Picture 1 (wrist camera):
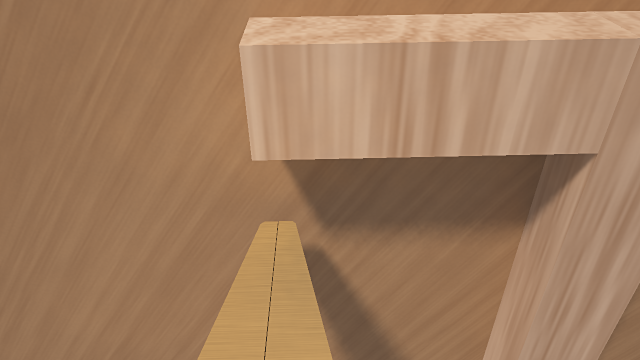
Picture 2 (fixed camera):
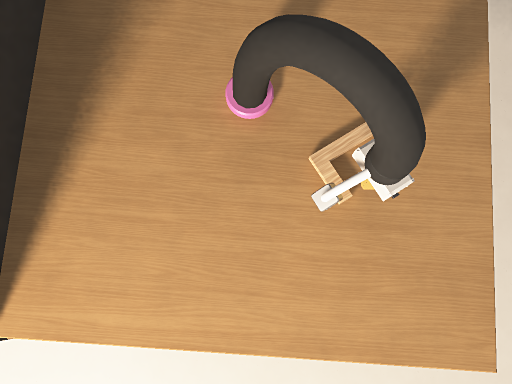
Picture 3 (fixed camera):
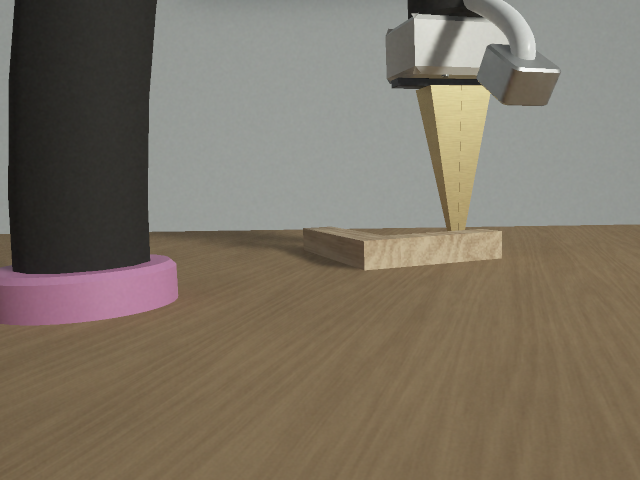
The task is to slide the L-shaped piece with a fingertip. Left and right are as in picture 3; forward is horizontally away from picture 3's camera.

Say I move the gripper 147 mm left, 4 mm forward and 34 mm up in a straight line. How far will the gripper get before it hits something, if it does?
All the way
